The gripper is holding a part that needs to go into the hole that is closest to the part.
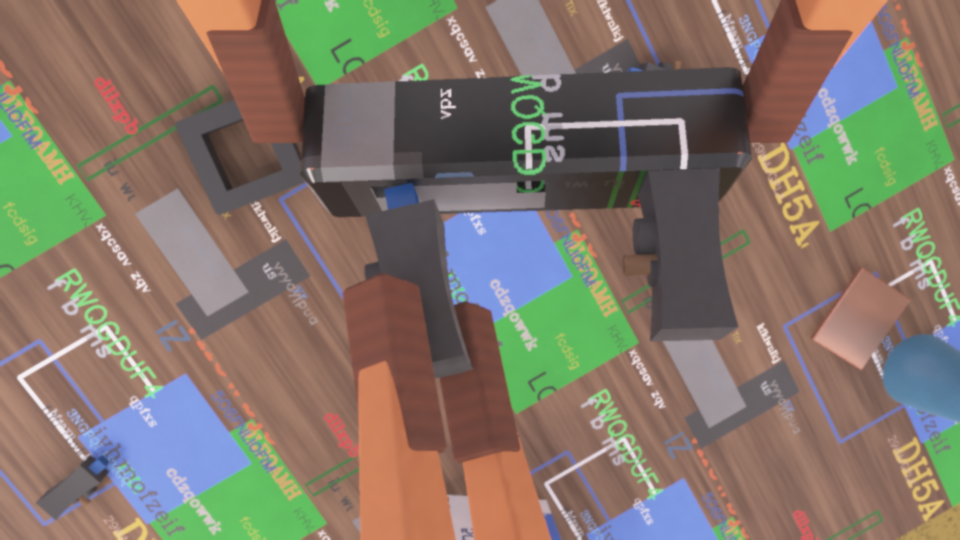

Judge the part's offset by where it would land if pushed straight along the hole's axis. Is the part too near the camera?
Yes
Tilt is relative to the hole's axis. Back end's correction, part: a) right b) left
b
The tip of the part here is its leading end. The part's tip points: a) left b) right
a
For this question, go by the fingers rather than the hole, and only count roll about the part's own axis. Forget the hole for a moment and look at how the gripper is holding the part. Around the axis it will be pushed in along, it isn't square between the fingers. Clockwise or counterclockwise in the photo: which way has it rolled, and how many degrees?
clockwise, 25 degrees
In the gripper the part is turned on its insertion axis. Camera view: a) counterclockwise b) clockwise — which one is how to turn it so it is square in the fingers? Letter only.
a
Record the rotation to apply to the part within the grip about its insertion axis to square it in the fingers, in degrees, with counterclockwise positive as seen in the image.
+25°
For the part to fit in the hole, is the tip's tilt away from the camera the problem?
Yes
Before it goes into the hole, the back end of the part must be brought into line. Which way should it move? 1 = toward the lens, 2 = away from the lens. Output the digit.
2
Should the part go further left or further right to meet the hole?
left
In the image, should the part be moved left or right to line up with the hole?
Left
